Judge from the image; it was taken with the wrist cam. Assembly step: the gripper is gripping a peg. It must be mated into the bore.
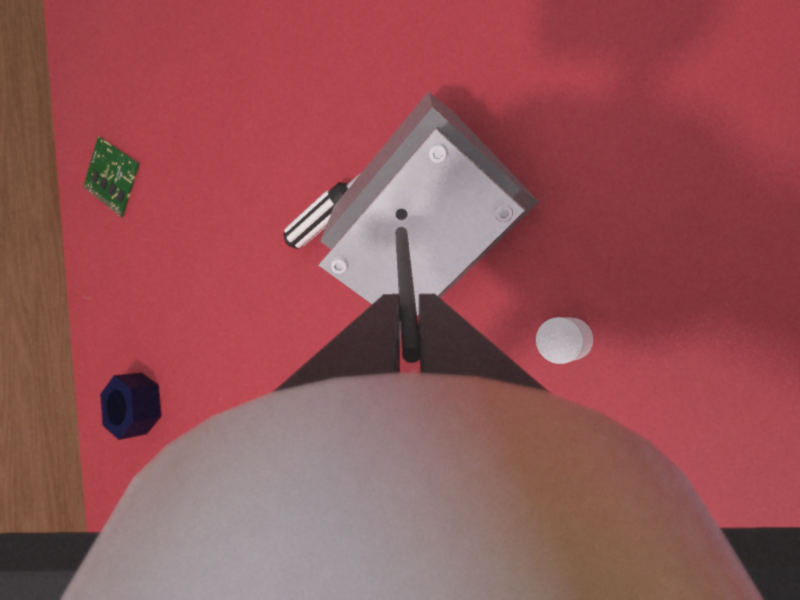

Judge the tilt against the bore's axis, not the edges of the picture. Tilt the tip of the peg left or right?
Right
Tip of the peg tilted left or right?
Left
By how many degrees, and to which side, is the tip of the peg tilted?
2.6° to the left
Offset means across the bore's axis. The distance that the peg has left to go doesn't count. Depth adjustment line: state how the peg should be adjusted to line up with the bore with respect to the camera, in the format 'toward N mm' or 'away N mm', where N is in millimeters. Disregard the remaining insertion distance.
toward 1.8 mm
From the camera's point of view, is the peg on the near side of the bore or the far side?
The far side.
